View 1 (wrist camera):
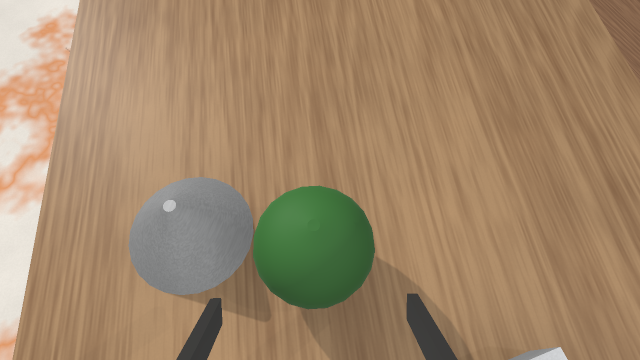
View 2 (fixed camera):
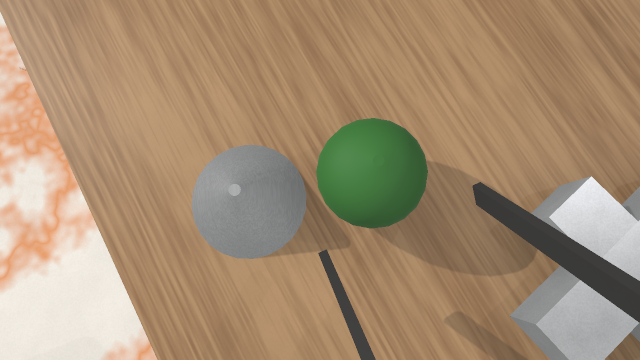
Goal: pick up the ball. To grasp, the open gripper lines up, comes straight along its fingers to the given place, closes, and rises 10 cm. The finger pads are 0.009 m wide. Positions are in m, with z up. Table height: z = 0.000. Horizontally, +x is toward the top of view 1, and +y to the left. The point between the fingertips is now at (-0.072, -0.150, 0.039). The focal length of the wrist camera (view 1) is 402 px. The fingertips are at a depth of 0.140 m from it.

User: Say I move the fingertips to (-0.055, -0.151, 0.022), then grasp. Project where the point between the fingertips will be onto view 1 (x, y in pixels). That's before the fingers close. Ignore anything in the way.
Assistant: (315, 268)

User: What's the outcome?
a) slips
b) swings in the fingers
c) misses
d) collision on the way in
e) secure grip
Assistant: e

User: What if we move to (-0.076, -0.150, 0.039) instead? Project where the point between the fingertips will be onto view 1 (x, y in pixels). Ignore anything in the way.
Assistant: (314, 319)

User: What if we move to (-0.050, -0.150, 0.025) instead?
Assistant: (315, 256)
